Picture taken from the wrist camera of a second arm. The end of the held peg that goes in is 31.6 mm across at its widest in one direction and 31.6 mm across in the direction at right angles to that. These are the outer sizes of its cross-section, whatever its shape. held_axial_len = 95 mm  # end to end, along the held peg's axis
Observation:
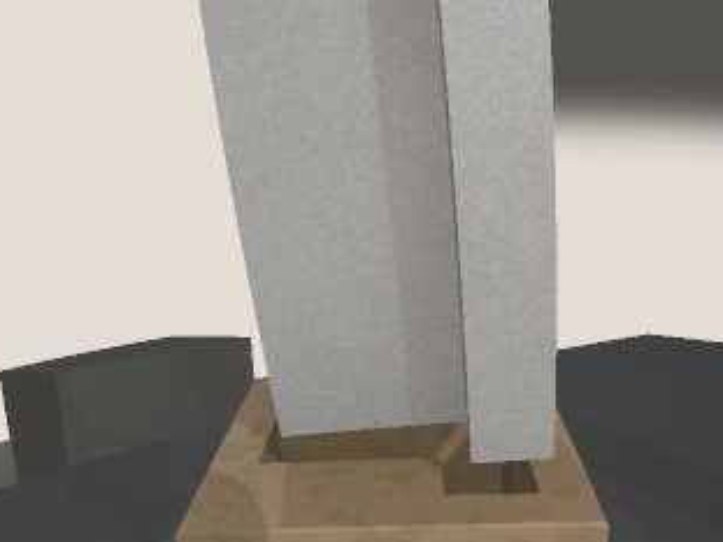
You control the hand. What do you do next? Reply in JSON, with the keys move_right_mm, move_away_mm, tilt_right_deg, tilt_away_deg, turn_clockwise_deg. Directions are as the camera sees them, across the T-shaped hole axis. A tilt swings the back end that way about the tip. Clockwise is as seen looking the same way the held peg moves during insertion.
{"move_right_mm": -2.4, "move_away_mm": -0.1, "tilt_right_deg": 4, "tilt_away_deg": 6, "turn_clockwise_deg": -1}
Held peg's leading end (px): x=410, y=399
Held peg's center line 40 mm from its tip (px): x=376, y=78
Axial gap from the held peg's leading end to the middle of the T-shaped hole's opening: 5 mm
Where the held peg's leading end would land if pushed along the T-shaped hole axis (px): x=411, y=432
